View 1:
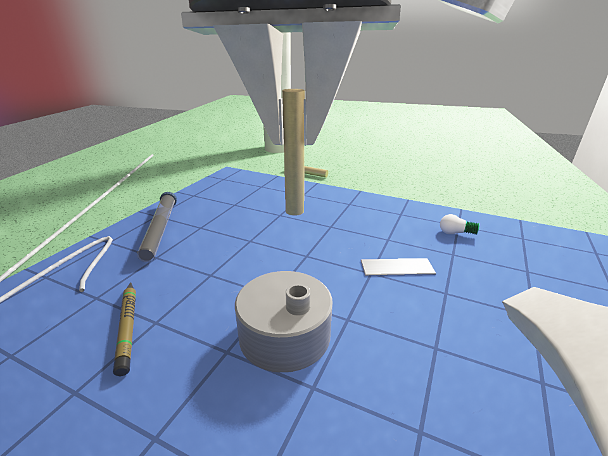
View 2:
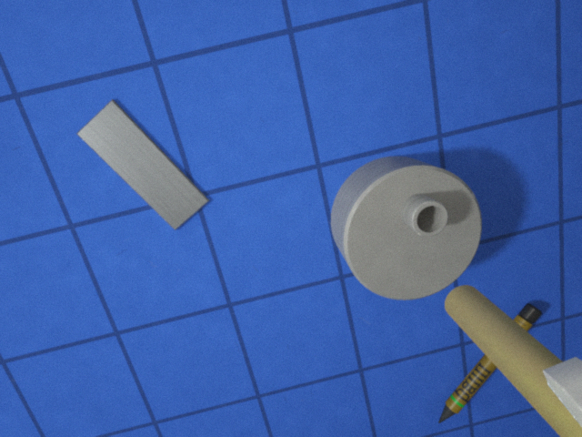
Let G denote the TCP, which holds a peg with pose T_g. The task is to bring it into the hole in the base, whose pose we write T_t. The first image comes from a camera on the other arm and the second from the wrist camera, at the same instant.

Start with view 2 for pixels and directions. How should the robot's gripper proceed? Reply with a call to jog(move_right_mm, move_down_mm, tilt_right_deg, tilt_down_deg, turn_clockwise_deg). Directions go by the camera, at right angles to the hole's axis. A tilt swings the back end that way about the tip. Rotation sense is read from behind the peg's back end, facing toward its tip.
jog(9.8, -9.9, 0, 0, 0)
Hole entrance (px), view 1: (298, 291)
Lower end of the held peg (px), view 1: (294, 211)
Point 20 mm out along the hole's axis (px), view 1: (297, 262)
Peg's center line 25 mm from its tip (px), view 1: (294, 167)
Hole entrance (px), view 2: (430, 219)
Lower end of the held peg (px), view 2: (462, 301)
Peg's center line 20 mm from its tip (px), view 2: (508, 346)
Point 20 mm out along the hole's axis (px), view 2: (456, 237)
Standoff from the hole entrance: 44 mm
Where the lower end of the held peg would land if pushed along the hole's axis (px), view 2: (403, 244)
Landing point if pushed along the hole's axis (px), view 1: (295, 276)

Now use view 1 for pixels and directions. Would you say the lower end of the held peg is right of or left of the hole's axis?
Left
